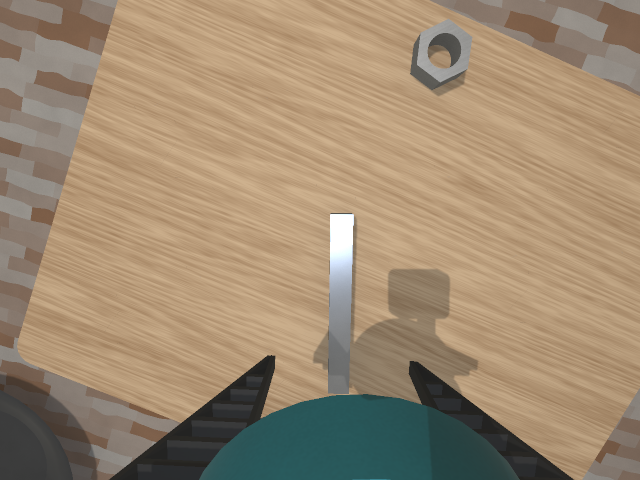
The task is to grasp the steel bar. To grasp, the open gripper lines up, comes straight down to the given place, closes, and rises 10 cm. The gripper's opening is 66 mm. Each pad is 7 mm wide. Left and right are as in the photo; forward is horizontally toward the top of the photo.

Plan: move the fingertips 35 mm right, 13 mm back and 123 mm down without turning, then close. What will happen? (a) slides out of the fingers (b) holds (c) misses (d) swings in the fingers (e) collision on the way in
e

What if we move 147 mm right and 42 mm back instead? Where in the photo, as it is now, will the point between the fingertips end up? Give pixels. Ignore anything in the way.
(633, 446)

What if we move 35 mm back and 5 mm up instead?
(341, 435)
